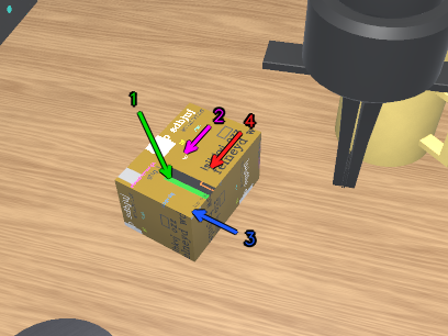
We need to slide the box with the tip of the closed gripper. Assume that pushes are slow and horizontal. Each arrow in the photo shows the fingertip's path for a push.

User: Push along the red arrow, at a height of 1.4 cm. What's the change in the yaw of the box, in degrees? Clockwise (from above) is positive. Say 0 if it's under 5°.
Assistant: 0
